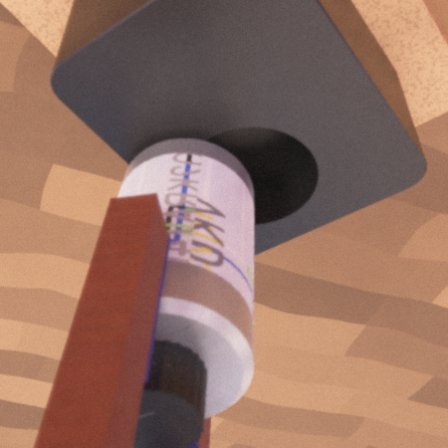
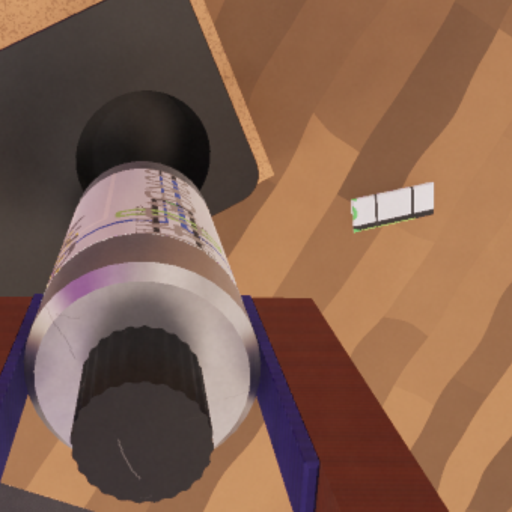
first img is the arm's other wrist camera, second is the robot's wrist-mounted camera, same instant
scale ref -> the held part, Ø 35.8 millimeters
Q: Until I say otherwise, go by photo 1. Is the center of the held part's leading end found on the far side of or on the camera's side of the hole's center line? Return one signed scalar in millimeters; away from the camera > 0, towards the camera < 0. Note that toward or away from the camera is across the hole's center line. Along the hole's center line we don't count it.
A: 1.7

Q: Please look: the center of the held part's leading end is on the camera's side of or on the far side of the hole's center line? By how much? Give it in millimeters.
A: far side, 1.7 mm

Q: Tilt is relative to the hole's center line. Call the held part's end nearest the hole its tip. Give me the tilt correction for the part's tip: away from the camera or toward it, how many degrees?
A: Toward the camera, 11°

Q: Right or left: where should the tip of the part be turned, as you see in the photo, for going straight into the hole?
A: left

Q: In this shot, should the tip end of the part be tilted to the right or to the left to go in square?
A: It should be tilted to the left.

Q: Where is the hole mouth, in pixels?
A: (250, 179)

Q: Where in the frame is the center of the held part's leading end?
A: (188, 191)

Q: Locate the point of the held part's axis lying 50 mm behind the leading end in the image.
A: (169, 323)

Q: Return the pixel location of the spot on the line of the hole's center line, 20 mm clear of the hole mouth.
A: (253, 233)

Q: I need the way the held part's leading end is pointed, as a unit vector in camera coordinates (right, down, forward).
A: [0.08, -0.55, 0.83]

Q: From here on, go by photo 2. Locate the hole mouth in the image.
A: (144, 159)

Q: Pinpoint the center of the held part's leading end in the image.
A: (142, 224)

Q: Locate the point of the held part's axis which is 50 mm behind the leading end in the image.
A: (141, 329)

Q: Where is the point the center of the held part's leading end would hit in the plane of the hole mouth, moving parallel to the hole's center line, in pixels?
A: (139, 220)

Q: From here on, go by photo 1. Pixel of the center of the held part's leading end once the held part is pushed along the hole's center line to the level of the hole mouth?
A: (188, 183)
